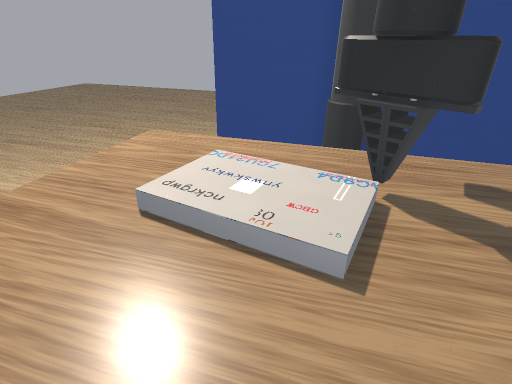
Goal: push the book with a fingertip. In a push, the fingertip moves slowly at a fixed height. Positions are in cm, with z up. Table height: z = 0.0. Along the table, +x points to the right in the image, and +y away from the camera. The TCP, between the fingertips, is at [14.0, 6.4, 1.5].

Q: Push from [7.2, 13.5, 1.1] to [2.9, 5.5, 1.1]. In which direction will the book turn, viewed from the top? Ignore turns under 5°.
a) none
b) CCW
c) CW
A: a
